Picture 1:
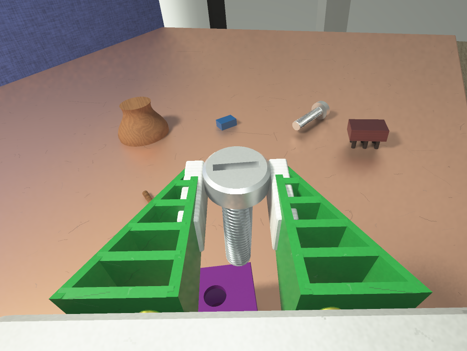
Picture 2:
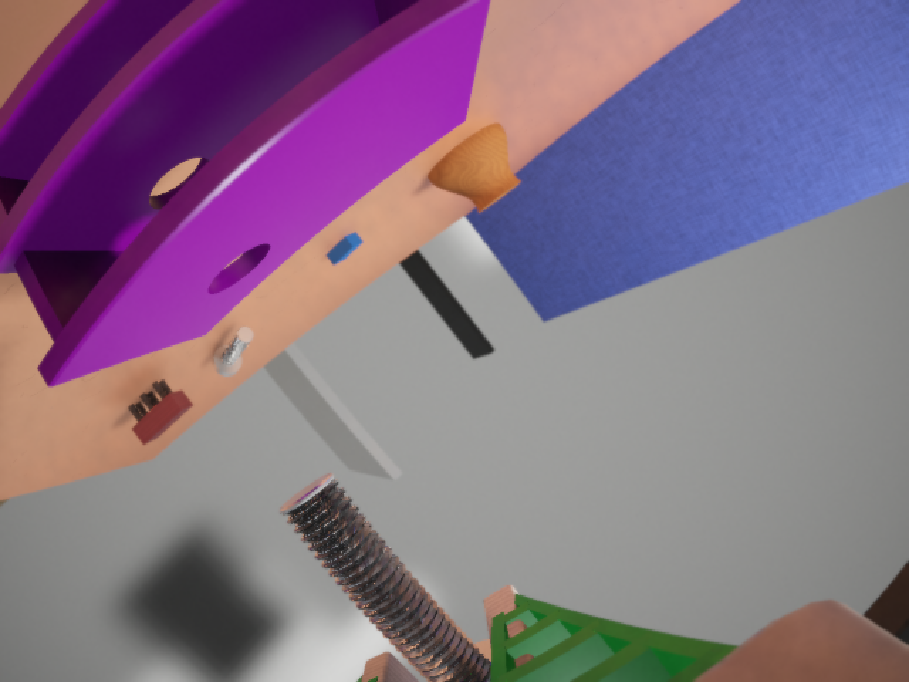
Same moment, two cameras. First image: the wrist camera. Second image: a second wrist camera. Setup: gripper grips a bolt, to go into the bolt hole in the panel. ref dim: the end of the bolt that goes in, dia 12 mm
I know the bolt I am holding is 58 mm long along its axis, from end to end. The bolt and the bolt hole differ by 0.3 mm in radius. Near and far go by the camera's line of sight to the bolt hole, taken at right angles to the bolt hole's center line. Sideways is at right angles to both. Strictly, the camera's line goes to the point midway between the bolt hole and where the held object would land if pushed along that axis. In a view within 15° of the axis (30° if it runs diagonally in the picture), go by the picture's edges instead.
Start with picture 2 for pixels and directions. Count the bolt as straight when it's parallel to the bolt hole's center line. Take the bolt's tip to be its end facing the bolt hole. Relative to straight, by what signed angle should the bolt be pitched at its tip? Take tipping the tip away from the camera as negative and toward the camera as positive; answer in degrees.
+6°

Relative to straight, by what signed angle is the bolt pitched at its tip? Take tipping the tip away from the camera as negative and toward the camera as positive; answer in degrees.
-6°
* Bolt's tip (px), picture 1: [238, 255]
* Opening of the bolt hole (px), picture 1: [215, 295]
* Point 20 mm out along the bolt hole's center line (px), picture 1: [210, 274]
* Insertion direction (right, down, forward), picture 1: [0.08, 0.79, 0.61]
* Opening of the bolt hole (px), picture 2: [239, 269]
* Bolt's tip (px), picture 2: [304, 490]
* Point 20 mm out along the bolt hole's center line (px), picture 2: [313, 366]
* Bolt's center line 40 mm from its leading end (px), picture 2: [440, 652]
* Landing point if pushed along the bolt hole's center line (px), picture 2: [175, 329]
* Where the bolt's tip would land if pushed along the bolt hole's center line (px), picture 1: [242, 294]
